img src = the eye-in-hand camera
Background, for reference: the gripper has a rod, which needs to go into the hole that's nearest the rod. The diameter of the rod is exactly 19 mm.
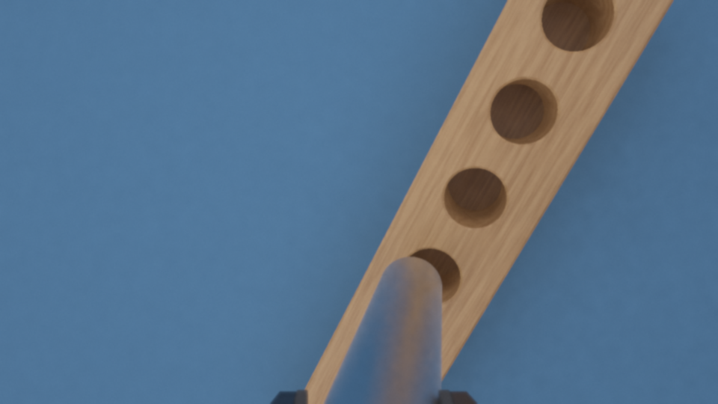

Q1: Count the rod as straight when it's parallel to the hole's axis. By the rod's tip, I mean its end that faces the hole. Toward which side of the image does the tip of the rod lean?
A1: Left
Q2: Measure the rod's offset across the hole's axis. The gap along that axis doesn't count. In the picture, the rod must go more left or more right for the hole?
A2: More right
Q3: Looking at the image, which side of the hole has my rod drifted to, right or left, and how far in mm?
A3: Left, 5 mm
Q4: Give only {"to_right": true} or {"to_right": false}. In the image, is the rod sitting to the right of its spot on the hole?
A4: {"to_right": false}
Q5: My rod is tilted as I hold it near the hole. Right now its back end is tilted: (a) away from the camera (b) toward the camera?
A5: b
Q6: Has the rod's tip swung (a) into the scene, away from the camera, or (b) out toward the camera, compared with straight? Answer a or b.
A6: a
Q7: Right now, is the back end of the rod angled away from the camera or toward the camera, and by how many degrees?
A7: Toward the camera, 4 degrees
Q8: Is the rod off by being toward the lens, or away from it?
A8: Toward the lens, 1 mm.
